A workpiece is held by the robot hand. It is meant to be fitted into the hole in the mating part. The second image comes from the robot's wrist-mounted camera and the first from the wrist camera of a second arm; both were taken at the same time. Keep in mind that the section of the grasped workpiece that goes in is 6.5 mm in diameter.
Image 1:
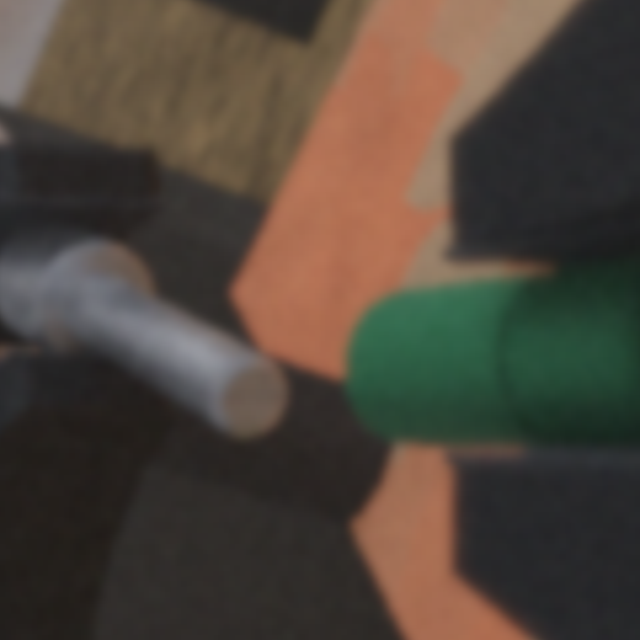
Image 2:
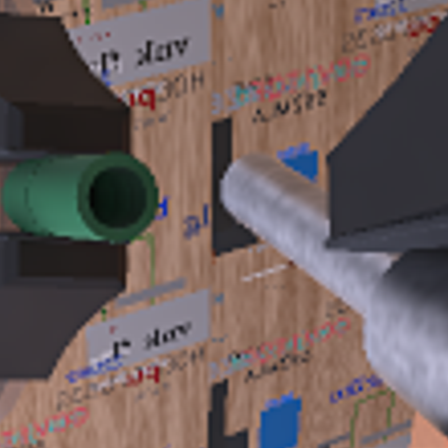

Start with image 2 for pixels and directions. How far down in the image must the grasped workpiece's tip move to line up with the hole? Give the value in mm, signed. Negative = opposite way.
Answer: +1.4

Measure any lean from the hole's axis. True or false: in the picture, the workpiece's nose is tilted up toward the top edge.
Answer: True

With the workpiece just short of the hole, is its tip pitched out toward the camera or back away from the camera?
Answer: Back away from the camera

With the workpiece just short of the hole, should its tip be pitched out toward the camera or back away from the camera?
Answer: Out toward the camera

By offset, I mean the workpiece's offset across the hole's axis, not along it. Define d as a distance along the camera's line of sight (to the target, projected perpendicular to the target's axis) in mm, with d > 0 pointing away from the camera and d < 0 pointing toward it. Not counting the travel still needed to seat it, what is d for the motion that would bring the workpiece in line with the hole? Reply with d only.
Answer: -2.1

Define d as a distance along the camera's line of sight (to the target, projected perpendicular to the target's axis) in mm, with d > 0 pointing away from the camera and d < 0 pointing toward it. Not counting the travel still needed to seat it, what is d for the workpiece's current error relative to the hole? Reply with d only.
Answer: 2.1
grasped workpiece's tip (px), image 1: x=252, y=398
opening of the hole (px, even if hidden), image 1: x=412, y=367
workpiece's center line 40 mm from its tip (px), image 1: x=70, y=292
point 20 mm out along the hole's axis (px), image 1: x=273, y=375
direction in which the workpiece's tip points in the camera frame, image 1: [0.25, 0.26, -0.93]
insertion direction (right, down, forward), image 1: [0.23, 0.00, -0.97]
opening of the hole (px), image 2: x=118, y=197
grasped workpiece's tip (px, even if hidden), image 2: x=251, y=185
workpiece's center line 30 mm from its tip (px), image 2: x=413, y=299
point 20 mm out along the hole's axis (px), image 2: x=193, y=199
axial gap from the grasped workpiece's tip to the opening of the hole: 28.1 mm
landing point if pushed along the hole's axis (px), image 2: x=136, y=184
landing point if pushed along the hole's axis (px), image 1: x=441, y=391

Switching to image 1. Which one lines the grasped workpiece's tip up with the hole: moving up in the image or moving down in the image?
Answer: up

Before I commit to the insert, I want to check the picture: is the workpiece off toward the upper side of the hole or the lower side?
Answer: It's off toward the lower side in the picture.
